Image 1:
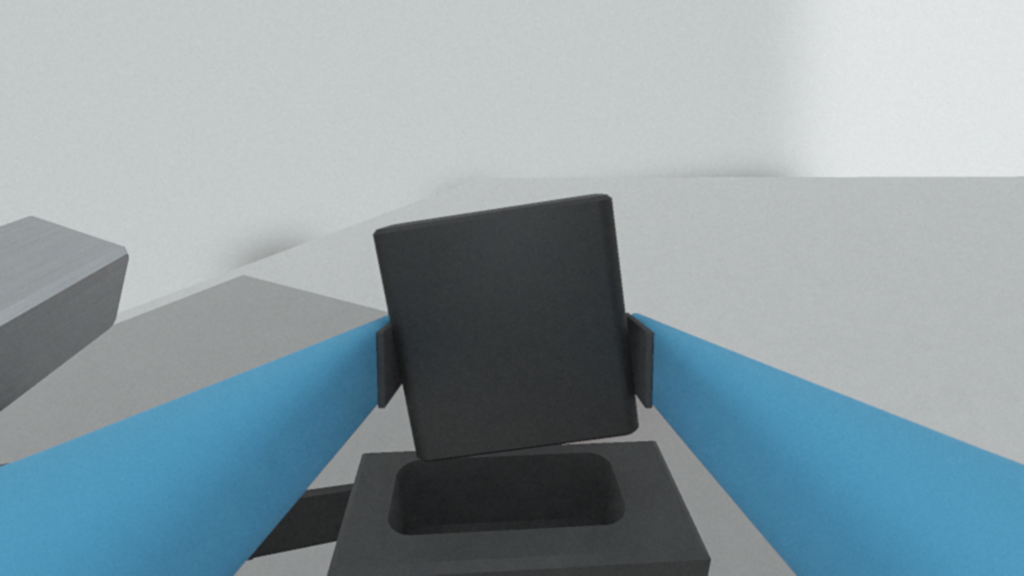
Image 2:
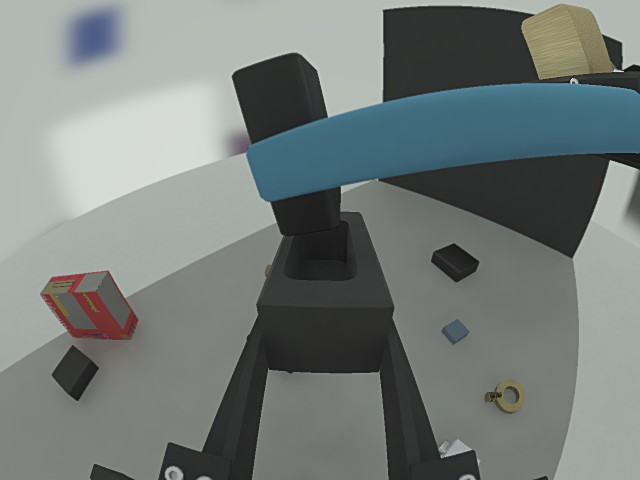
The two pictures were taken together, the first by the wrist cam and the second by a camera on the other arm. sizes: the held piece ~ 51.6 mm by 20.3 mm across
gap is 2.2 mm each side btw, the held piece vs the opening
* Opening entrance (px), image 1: (506, 489)
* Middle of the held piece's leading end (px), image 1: (527, 430)
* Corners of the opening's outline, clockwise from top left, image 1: (399, 460), (607, 451), (631, 523), (384, 536)
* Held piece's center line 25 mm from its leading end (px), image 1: (511, 331)
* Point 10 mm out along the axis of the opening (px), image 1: (506, 457)
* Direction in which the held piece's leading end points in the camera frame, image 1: [0.15, 0.97, 0.17]
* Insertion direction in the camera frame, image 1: [0.00, 0.92, 0.38]
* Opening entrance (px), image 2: (322, 242)
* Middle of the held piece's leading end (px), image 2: (316, 201)
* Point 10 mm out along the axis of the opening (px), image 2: (322, 219)
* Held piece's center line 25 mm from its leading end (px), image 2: (301, 141)
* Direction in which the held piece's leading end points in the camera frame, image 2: [0.22, 0.83, 0.51]
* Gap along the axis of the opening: 15.8 mm
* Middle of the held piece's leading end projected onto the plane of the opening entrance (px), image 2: (316, 237)
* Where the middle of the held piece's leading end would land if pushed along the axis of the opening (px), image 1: (526, 481)
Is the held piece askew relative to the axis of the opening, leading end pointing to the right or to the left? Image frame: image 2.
Right
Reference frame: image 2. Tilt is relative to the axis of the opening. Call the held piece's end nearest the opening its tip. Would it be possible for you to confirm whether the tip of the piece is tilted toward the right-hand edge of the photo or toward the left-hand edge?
It is tilted toward the right-hand edge.
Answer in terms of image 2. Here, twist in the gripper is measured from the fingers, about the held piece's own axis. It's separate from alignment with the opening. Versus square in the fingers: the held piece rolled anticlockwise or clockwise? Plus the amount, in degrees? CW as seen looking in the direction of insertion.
Clockwise, 1°
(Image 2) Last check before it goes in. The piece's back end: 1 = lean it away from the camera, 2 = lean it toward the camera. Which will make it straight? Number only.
1
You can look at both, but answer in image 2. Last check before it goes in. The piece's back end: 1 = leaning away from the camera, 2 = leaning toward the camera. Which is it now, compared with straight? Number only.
2
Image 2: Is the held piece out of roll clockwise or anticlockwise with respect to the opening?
Clockwise
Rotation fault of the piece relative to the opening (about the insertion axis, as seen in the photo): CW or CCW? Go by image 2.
CW
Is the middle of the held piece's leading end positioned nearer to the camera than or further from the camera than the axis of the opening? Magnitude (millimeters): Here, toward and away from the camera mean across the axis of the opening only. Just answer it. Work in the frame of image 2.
Further, 5.3 mm
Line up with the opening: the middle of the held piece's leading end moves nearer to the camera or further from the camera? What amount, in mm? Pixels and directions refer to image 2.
Nearer, 5.3 mm
